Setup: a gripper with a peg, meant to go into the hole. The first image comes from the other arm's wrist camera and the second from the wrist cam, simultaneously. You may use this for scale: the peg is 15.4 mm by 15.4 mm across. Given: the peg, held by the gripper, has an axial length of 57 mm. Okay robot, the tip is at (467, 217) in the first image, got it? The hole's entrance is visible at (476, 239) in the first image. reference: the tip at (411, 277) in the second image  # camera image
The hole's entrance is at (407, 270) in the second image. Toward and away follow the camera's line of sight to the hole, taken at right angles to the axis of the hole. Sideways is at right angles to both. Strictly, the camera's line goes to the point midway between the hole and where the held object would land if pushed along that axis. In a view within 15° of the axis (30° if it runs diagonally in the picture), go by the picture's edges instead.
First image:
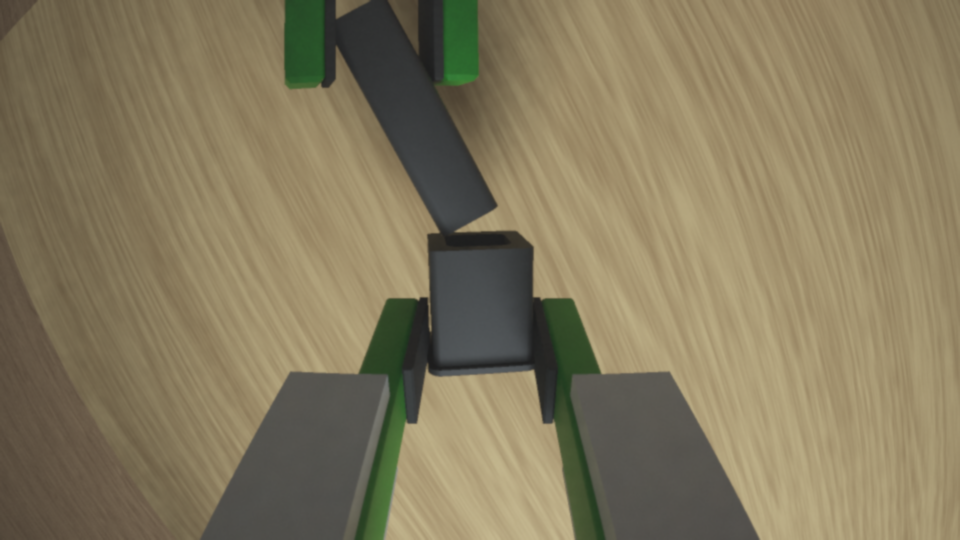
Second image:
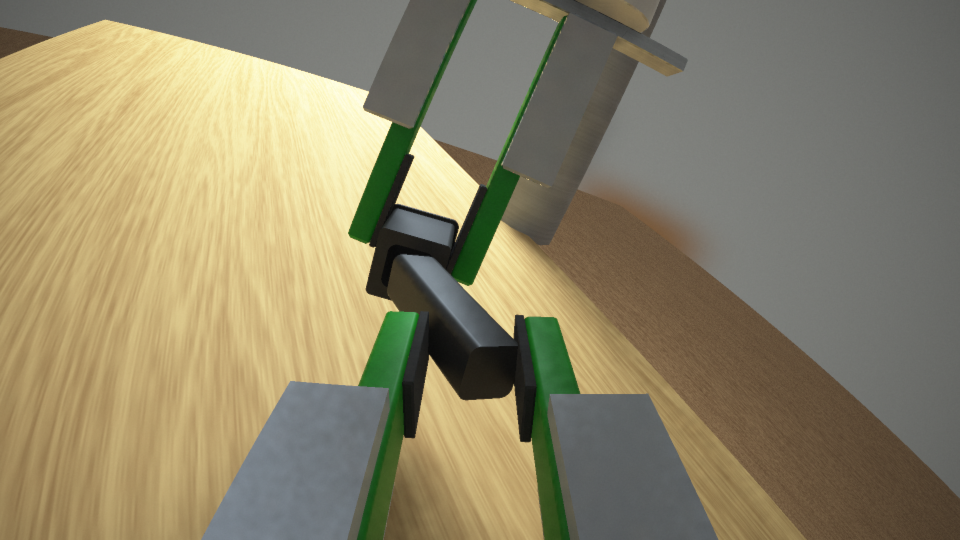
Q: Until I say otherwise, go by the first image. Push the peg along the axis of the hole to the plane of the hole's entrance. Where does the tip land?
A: (467, 240)
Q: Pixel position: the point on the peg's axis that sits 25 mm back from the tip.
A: (419, 128)
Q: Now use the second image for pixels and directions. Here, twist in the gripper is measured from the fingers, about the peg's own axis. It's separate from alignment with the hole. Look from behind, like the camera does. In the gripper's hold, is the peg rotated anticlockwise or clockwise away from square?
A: It's rotated clockwise by 14 degrees.
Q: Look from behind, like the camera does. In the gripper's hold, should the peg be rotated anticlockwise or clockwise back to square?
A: It should be rotated anticlockwise by 14 degrees.
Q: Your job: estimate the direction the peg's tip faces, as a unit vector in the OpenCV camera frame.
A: [-0.44, -0.40, 0.80]
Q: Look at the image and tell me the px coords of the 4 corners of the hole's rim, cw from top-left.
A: (390, 242), (435, 255), (423, 297), (379, 285)
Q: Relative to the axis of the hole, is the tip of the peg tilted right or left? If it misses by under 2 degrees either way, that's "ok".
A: Left
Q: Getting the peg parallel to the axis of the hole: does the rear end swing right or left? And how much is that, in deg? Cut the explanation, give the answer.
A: 27 degrees left
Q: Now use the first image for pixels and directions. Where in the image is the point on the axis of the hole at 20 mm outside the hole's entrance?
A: (475, 160)
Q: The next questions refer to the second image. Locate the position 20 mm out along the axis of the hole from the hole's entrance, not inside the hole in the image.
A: (398, 292)
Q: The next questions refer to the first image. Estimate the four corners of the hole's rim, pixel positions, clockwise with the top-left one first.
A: (443, 235), (503, 233), (513, 244), (446, 247)
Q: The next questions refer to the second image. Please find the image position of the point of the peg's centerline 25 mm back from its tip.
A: (441, 312)
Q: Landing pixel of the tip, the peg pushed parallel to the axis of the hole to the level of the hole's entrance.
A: (414, 271)
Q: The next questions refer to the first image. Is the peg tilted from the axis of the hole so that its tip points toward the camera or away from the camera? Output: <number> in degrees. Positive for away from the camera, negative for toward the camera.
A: +5
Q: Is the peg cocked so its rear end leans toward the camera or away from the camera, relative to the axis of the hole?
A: Toward
